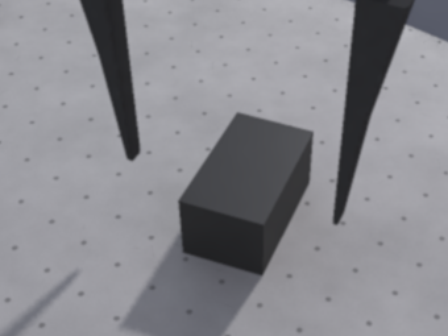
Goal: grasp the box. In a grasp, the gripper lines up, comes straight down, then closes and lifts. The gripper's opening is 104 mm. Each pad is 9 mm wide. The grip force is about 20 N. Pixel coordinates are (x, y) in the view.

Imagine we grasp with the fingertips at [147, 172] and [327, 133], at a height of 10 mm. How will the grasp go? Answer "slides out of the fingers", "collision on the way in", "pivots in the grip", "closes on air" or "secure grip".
slides out of the fingers
